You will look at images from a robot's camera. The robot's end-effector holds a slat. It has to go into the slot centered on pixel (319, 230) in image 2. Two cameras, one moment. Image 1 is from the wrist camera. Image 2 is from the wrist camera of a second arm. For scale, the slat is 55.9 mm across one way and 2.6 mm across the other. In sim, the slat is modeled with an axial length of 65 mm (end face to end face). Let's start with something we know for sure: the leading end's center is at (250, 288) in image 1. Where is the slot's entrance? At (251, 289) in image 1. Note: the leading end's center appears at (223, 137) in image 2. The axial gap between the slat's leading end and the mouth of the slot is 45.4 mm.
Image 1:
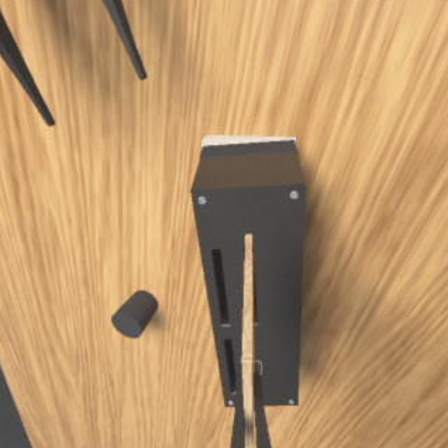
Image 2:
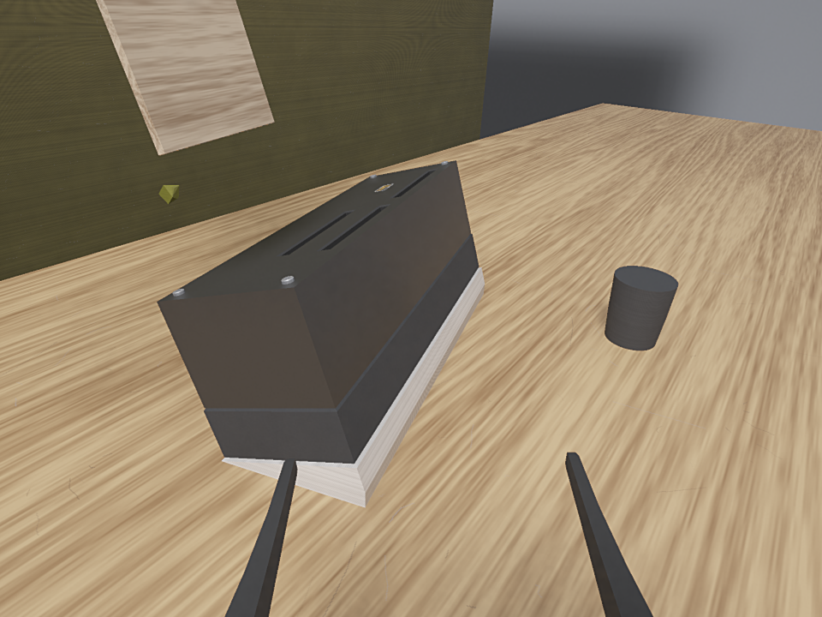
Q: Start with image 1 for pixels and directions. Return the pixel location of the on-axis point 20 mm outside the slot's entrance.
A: (251, 312)

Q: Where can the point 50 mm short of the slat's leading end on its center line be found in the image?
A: (249, 382)

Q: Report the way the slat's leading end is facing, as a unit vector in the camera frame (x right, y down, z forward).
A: [0.04, -0.59, 0.81]

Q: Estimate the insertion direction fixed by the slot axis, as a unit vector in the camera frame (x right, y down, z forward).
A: [0.03, -0.59, 0.80]

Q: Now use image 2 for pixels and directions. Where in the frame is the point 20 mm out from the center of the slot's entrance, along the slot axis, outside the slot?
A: (305, 183)

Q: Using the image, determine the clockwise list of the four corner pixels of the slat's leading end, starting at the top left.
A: (158, 155), (269, 123), (274, 122), (165, 154)

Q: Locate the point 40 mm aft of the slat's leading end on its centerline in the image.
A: (176, 5)

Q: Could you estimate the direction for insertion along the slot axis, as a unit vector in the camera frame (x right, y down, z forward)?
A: [0.23, 0.90, 0.37]

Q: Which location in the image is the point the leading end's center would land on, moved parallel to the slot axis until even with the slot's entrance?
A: (268, 263)

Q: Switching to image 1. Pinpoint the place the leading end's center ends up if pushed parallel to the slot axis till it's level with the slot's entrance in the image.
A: (250, 235)

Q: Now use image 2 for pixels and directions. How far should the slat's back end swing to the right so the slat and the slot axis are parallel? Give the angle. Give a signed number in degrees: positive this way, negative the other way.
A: 0

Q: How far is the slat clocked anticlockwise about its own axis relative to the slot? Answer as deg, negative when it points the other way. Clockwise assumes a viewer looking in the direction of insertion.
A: -2

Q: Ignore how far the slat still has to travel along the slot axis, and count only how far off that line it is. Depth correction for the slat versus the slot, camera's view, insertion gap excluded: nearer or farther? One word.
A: farther

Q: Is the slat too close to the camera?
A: Yes.

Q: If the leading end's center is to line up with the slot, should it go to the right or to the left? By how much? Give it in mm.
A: right, 22.8 mm

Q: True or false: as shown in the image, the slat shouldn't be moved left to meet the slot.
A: True

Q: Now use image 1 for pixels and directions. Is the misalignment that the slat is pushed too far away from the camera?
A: No

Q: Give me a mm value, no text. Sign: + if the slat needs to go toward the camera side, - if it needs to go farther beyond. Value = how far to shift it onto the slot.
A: -37.1
